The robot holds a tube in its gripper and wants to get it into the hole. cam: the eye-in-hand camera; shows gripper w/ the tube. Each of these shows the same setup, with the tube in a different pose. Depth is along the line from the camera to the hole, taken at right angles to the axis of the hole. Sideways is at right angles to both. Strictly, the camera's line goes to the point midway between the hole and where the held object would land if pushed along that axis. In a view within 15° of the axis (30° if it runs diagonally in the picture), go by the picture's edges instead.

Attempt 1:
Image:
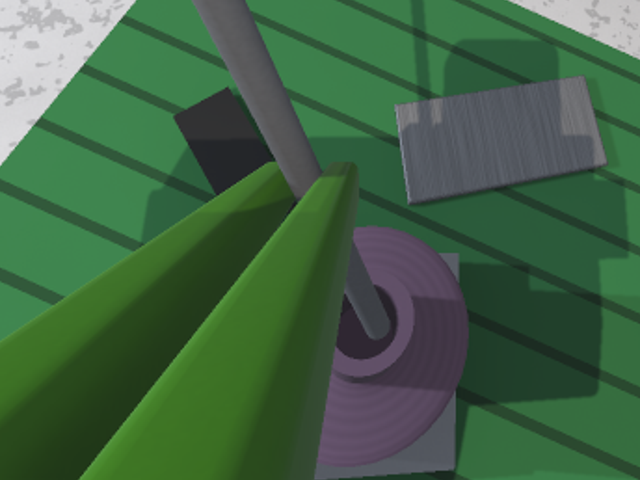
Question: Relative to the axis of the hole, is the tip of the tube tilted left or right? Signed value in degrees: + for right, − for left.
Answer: 13
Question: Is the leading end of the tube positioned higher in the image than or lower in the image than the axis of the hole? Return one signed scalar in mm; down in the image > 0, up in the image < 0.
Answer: 1.5
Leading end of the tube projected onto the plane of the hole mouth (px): [377, 330]

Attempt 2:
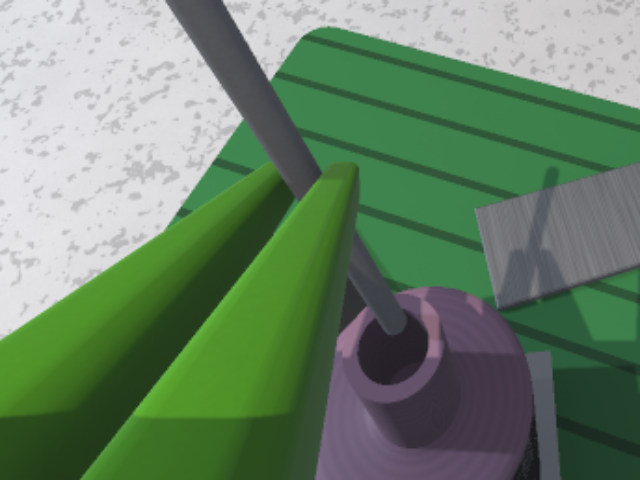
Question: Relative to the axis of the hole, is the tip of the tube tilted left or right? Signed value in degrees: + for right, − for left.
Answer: 3
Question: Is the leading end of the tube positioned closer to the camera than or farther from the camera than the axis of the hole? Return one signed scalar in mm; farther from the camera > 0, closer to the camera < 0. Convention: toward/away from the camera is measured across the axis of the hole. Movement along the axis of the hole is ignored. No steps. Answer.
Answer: 2.6
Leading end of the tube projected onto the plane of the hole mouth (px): [396, 326]
